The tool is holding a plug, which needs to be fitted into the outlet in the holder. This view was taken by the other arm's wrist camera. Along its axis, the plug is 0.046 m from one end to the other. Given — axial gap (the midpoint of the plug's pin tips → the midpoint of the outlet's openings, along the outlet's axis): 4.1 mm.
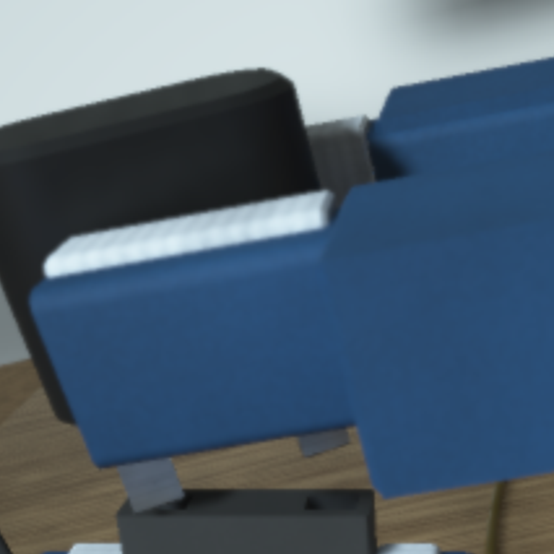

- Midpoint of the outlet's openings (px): (247, 502)
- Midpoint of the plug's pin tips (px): (243, 473)
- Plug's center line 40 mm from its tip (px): (141, 163)
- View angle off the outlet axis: 65 degrees
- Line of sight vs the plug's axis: 65 degrees
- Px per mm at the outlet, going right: 7.8
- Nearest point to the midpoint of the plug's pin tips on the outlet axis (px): (245, 473)
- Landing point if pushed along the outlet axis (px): (246, 502)

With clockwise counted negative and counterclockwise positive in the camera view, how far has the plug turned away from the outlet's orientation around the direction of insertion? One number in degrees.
+21°

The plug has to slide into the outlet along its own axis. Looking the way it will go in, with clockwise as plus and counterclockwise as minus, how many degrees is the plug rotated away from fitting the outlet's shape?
-21°

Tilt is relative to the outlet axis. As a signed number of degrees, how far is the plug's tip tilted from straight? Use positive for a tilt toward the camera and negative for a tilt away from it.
-2°

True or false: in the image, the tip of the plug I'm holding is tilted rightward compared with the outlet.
True

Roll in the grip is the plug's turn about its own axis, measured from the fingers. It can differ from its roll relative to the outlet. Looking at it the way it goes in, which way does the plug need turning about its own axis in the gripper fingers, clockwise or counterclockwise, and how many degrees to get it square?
21° clockwise

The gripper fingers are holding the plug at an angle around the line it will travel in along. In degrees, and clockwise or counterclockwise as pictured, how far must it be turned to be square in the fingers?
21 degrees, clockwise
